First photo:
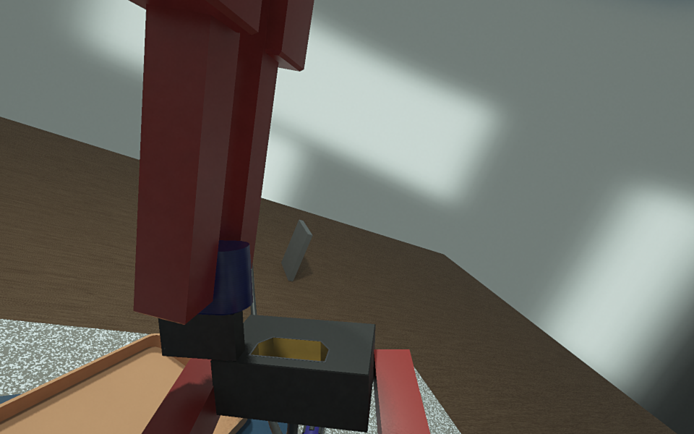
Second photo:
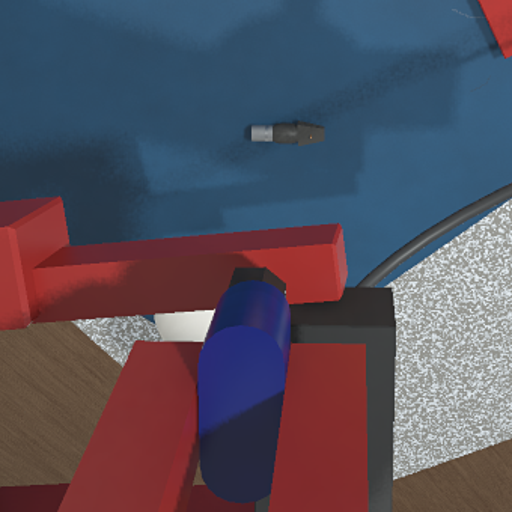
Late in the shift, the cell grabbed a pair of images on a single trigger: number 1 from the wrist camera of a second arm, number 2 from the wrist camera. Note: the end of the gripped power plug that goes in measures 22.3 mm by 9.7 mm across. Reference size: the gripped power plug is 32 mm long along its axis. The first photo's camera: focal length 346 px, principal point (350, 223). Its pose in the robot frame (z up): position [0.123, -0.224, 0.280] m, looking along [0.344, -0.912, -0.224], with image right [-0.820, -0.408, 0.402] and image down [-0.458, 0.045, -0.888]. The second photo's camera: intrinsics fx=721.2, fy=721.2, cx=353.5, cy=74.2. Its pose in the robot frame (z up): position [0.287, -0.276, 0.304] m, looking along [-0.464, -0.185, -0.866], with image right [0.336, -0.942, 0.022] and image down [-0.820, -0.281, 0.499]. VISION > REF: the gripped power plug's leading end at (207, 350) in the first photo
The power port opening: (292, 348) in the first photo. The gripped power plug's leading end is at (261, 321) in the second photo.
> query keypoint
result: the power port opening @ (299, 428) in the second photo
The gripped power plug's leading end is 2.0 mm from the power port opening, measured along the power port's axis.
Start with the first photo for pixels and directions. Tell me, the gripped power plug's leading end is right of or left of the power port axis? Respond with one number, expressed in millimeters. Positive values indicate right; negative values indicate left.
-24.4

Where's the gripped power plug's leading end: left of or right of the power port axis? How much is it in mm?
Left, 24.4 mm
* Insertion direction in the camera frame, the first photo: [-0.01, 0.97, 0.23]
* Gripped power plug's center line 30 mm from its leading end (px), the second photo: (243, 408)
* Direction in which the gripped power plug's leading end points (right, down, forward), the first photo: [0.00, 0.98, 0.18]

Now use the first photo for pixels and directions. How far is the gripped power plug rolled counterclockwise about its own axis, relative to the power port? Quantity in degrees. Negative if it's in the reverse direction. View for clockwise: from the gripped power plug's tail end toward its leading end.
1
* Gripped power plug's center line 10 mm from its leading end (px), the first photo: (205, 318)
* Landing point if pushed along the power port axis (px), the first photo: (208, 356)
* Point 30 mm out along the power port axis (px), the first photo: (289, 256)

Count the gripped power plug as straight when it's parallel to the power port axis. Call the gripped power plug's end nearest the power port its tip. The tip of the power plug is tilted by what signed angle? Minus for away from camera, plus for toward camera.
+3°

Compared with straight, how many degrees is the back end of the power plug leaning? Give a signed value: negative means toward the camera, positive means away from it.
+3°
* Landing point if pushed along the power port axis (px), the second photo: (262, 317)
